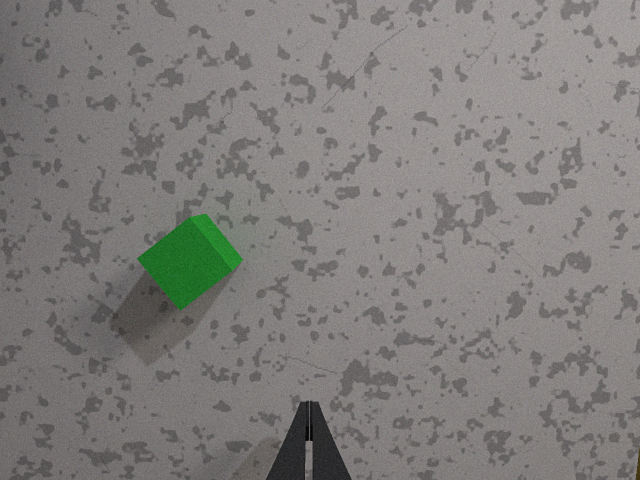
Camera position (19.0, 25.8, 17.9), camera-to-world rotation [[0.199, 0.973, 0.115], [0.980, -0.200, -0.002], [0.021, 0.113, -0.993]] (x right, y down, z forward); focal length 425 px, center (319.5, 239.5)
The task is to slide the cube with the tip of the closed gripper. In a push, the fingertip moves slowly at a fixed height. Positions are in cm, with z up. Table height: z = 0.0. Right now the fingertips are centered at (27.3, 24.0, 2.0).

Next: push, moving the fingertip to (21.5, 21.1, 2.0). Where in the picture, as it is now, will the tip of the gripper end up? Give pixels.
(202, 280)

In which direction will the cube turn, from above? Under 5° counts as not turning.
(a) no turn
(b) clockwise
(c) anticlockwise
a
